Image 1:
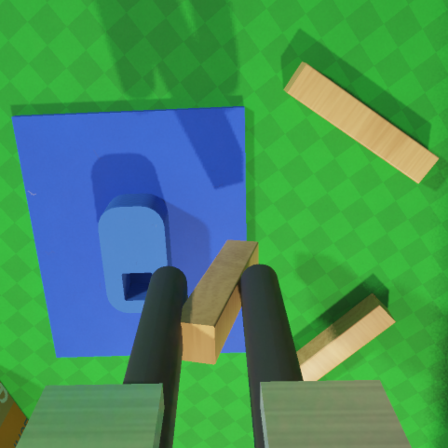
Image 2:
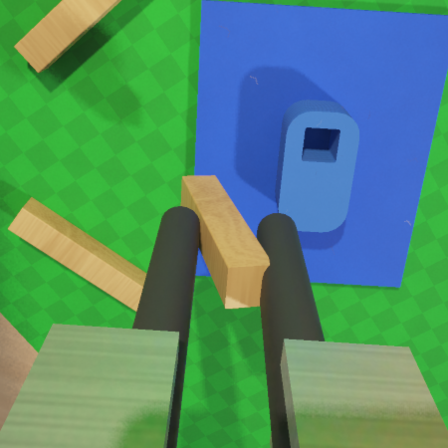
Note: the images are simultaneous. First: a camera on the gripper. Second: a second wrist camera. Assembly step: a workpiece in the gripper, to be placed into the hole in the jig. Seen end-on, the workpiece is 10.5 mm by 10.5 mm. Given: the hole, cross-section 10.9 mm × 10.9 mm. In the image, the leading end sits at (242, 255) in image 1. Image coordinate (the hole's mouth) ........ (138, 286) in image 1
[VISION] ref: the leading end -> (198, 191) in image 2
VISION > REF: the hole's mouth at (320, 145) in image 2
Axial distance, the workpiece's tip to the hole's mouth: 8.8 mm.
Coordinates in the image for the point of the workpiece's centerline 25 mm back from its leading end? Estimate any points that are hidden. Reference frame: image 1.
(224, 288)
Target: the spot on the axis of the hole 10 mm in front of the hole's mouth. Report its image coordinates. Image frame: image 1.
(134, 299)
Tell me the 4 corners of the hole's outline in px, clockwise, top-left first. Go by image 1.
(121, 273), (152, 272), (154, 299), (124, 300)
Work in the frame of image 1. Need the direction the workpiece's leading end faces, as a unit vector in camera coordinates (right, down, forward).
[0.27, -0.40, 0.88]
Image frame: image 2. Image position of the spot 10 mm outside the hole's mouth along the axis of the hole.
(325, 155)
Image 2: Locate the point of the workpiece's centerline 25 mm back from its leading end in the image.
(217, 227)
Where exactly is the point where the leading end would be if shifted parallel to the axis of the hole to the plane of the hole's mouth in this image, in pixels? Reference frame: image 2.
(199, 181)
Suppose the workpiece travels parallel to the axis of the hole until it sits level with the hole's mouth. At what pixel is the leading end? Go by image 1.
(241, 245)
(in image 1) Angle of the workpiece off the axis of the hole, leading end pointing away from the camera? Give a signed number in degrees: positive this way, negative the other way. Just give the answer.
-2
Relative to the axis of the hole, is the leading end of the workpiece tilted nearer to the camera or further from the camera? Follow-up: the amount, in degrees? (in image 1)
2° nearer
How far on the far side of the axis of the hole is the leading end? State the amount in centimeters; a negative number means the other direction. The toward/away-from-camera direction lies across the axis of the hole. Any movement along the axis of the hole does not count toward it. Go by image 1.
-2.02
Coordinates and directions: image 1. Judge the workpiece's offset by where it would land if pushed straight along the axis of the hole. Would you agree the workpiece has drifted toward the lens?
Yes
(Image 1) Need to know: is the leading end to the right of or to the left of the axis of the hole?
Right
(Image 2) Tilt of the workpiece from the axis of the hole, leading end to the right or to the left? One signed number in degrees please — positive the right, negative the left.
-14
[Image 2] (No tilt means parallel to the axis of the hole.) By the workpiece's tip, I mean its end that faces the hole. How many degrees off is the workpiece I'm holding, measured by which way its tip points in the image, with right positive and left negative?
-14°
